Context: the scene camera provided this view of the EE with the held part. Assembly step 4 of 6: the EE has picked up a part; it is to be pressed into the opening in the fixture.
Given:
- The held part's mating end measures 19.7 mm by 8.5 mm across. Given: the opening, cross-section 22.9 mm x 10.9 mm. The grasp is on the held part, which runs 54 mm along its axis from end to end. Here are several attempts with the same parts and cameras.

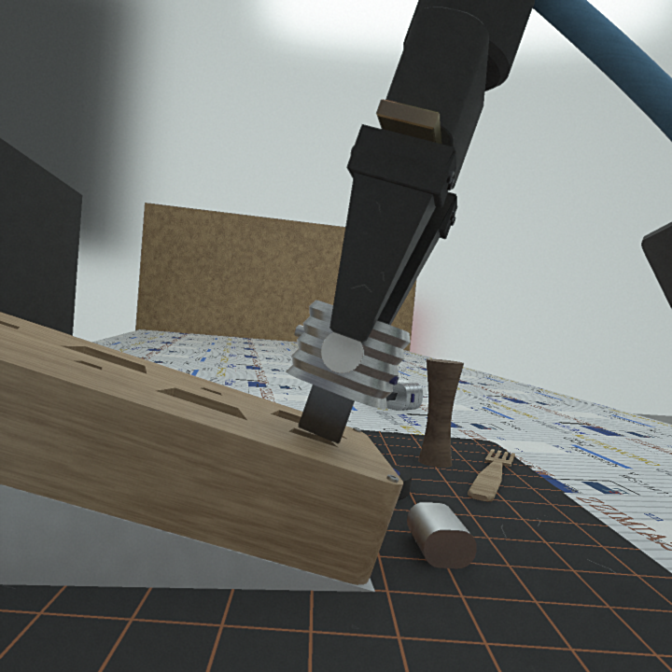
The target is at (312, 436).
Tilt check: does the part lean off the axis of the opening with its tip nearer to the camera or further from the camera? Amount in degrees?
further, 1 degree
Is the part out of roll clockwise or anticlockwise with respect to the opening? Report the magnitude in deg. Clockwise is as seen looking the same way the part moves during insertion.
clockwise, 22 degrees
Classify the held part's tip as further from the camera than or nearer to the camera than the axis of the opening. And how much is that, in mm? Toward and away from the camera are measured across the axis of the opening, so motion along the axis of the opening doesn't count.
nearer, 3 mm
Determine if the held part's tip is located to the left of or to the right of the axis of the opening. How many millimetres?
right, 3 mm

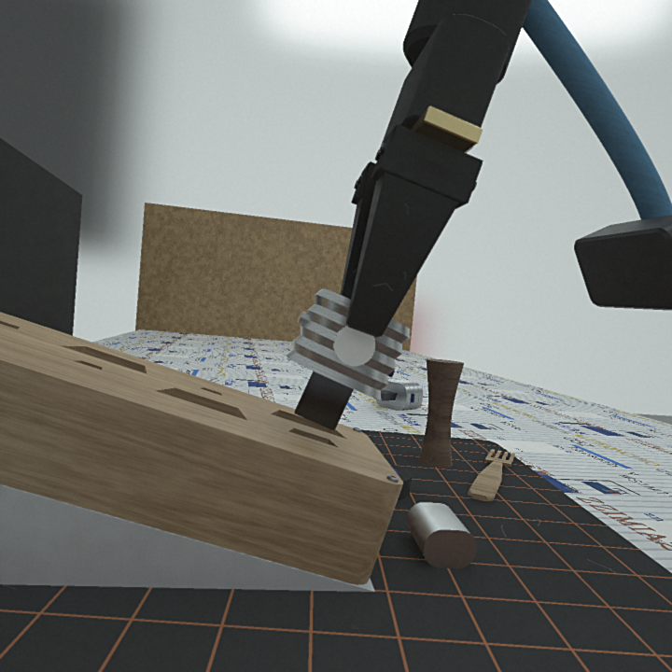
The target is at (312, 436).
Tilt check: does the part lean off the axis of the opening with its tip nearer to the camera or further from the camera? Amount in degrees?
nearer, 1 degree
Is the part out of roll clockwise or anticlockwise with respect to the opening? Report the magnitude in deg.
0 degrees
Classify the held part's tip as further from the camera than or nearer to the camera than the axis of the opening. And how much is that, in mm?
further, 2 mm
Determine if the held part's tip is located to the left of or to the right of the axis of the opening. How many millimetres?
left, 2 mm

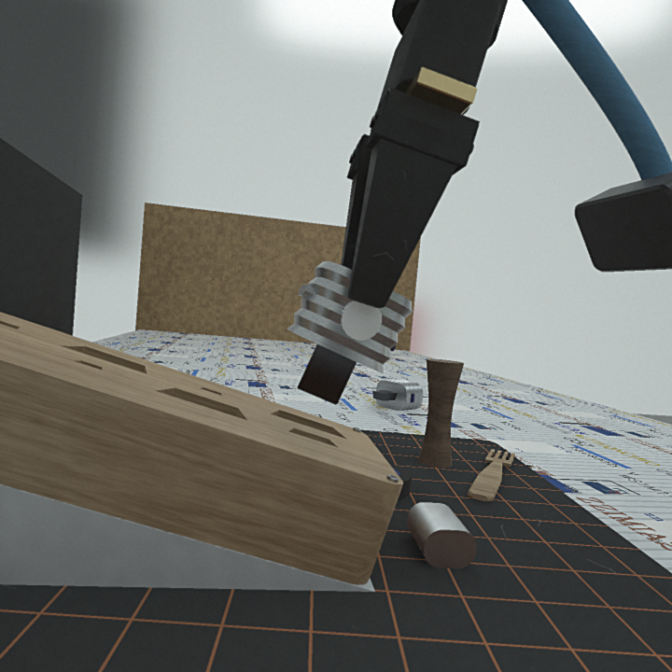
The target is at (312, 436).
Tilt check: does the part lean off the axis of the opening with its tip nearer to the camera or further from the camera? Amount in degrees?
nearer, 1 degree
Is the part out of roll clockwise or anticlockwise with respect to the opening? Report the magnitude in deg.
anticlockwise, 8 degrees
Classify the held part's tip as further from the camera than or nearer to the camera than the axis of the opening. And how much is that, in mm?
nearer, 1 mm
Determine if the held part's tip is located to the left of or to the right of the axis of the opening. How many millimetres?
left, 5 mm

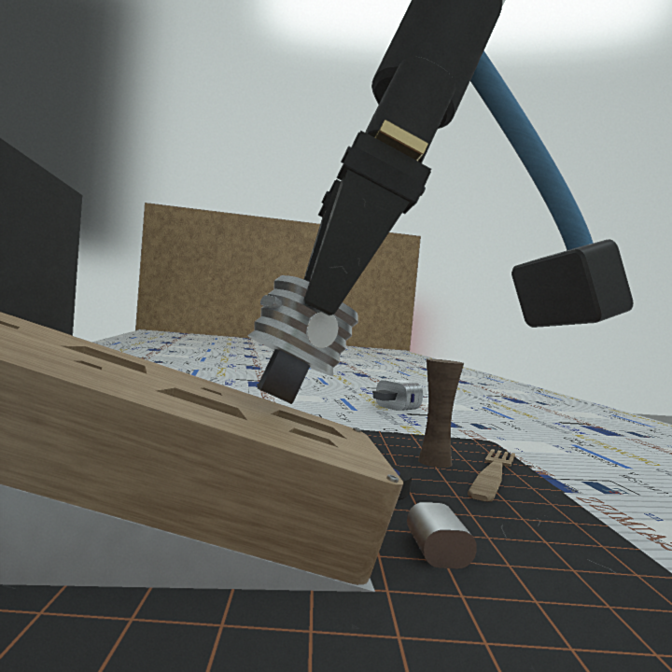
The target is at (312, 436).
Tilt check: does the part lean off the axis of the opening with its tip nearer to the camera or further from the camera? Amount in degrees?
nearer, 8 degrees
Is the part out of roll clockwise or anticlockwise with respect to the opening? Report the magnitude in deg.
anticlockwise, 28 degrees
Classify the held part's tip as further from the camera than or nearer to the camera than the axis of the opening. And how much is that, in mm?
further, 24 mm
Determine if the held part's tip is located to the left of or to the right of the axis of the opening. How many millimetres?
left, 24 mm

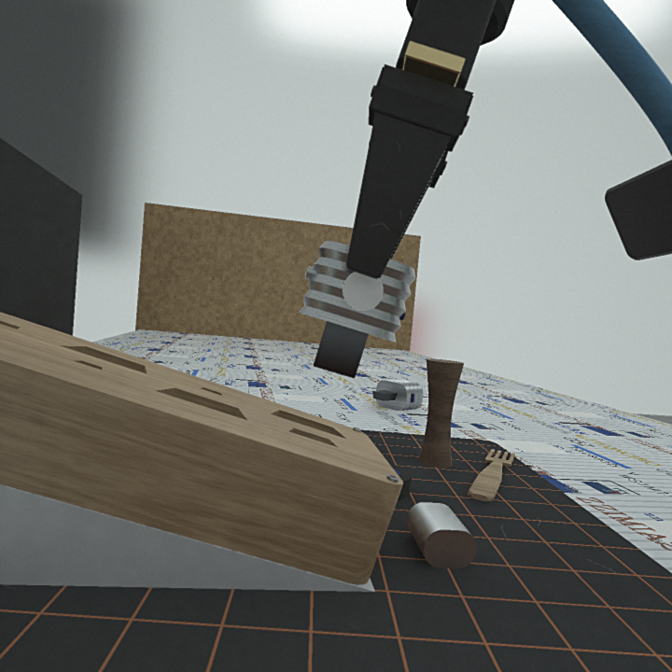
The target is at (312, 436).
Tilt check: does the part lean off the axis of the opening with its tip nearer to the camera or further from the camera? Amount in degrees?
0 degrees
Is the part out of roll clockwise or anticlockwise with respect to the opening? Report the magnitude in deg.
clockwise, 1 degree
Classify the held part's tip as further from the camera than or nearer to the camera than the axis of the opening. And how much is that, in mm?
further, 8 mm
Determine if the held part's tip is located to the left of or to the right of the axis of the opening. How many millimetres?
left, 1 mm

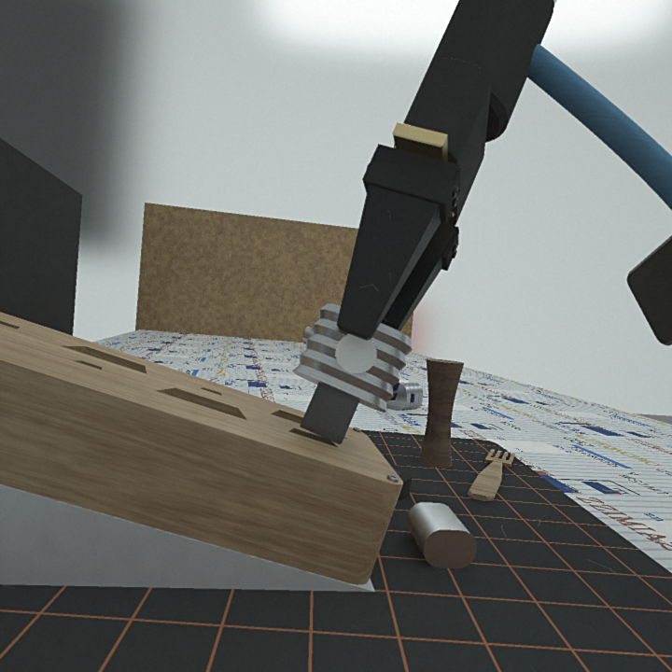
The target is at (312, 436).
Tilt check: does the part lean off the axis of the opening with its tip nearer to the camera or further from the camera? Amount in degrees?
nearer, 10 degrees
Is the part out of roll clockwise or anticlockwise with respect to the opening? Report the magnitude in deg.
clockwise, 10 degrees
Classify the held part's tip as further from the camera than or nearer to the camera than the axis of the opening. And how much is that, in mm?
further, 1 mm
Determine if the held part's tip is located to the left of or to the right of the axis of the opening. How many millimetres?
right, 3 mm

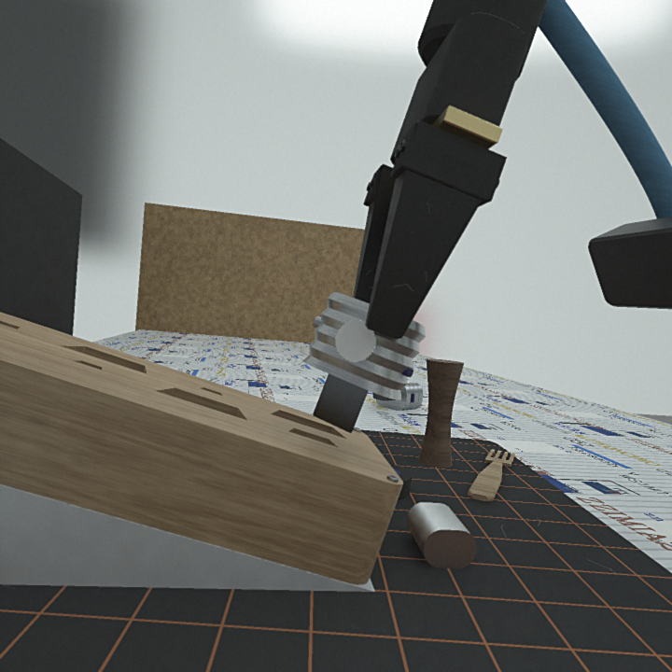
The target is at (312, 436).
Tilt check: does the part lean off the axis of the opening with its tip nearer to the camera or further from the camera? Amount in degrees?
0 degrees
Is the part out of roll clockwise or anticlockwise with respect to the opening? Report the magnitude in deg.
clockwise, 29 degrees
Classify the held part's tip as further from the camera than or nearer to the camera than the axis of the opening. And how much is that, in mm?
further, 2 mm
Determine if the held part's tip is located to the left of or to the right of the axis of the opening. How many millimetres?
right, 7 mm

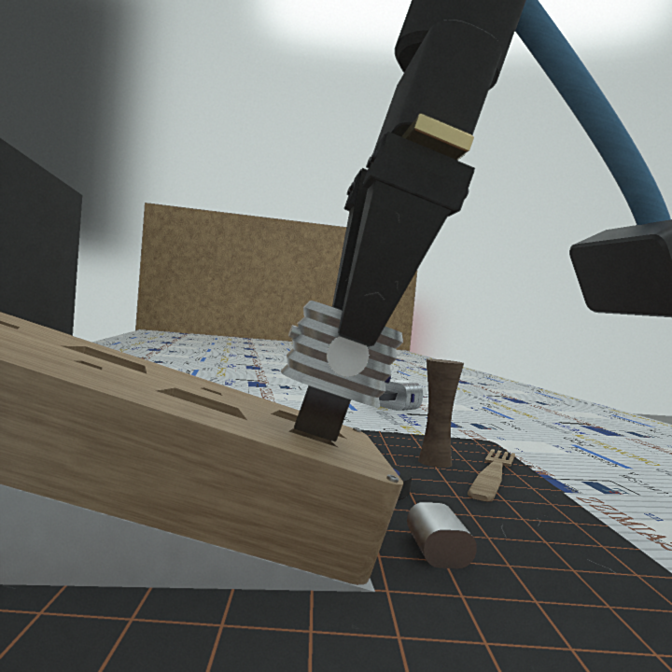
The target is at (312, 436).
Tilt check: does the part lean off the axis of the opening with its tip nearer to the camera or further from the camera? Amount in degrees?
0 degrees
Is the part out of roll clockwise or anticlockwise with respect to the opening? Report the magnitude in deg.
0 degrees
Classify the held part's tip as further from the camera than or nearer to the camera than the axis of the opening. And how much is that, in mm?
0 mm
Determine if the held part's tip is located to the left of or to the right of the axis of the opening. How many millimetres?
0 mm
